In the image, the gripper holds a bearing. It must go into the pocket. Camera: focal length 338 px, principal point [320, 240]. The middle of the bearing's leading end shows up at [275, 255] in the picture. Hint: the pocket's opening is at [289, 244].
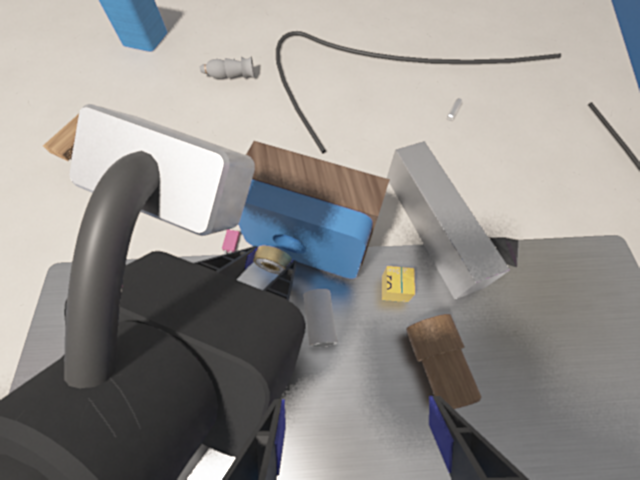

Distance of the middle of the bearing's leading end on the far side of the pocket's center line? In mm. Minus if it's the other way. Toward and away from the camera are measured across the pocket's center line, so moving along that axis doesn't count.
1.8
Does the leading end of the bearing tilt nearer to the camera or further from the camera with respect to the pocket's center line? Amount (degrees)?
Further, 1°
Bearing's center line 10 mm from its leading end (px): [270, 266]
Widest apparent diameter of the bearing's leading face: 37 px
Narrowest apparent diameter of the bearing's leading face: 13 px
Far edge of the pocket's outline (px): [286, 250]
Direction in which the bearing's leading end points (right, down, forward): [0.30, -0.85, 0.43]
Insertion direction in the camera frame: [0.33, -0.84, 0.42]
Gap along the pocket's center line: 12.2 mm
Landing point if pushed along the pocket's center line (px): [281, 241]
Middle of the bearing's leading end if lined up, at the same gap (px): [283, 257]
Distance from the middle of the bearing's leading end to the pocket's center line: 7.0 mm
